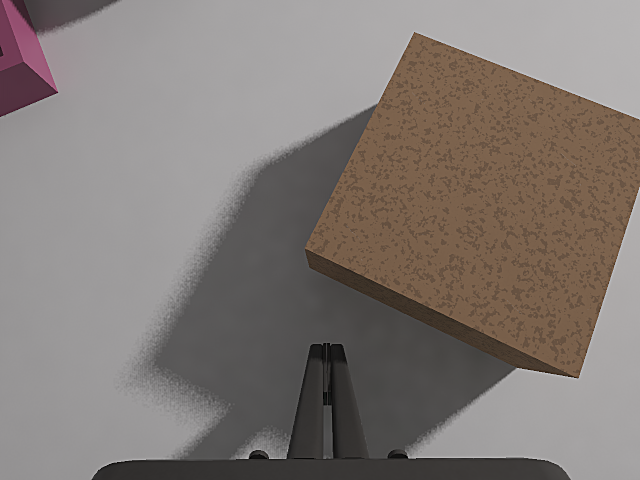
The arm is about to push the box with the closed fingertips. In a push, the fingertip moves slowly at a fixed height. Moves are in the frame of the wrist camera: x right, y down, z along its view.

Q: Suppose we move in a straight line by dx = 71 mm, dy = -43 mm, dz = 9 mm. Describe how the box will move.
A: It slides, and turns counterclockwise by about 25° (seen from above).

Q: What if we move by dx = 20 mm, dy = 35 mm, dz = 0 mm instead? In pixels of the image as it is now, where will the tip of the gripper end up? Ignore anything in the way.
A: (375, 434)
